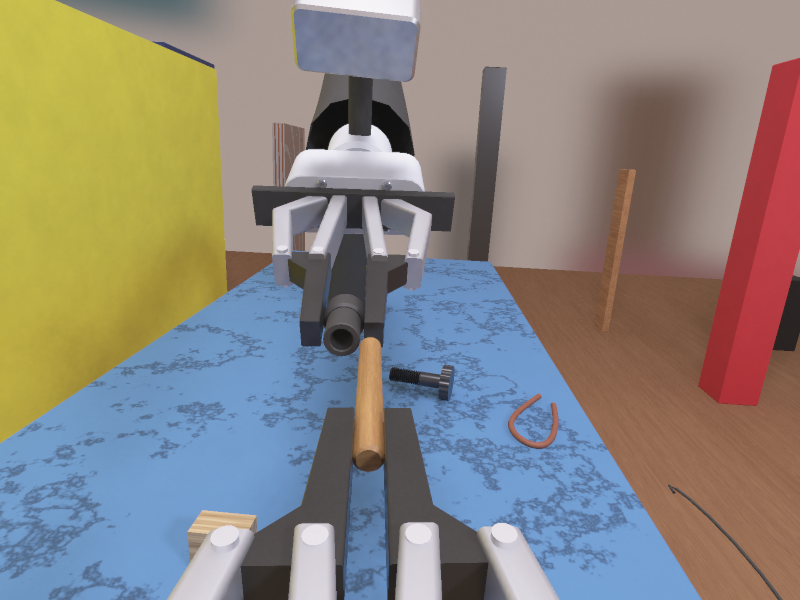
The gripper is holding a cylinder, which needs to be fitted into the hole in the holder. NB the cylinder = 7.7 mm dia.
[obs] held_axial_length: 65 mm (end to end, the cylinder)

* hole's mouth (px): x=341, y=340
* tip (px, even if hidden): x=370, y=346
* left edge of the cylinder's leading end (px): x=361, y=345
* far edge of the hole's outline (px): x=340, y=350
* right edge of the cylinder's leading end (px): x=378, y=346
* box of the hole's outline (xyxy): [329, 329, 353, 350]
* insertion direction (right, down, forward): [-0.05, -0.33, 0.94]
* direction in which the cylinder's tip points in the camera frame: [-0.06, -0.33, 0.94]
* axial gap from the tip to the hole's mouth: 0.4 mm
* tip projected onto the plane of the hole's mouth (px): x=370, y=345
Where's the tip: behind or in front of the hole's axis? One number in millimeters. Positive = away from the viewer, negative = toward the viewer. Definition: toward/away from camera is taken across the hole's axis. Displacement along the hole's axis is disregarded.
1.3
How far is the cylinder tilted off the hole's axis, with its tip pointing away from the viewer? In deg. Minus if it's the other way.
1
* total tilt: 1 degree
